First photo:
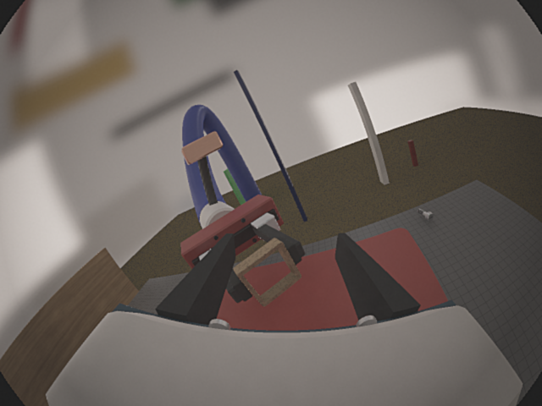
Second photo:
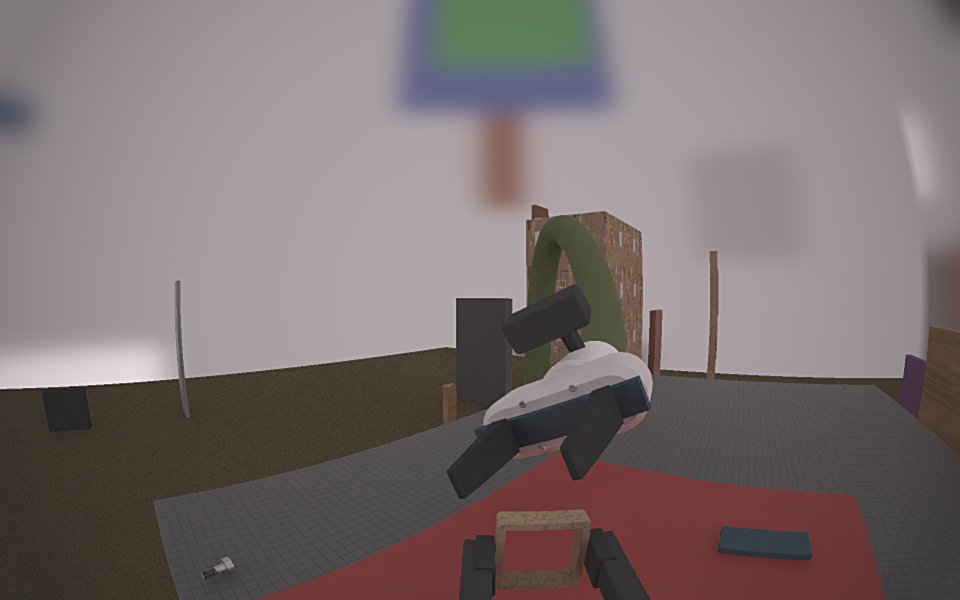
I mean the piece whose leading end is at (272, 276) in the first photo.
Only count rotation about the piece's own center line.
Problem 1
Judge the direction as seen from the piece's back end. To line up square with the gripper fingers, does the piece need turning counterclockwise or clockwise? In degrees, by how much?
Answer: Counterclockwise, 2°
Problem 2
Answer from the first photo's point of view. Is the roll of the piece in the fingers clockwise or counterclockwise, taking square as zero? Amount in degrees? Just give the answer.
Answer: Counterclockwise, 2°
